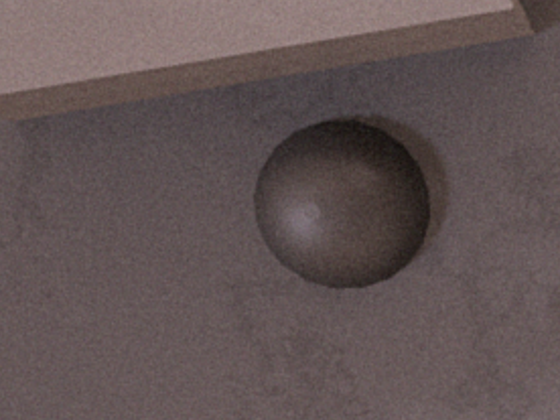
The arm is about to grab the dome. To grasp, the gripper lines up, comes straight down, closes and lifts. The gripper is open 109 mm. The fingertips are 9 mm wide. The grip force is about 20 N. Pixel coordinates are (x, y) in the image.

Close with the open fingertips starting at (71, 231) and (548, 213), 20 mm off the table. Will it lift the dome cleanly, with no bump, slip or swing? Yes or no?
No
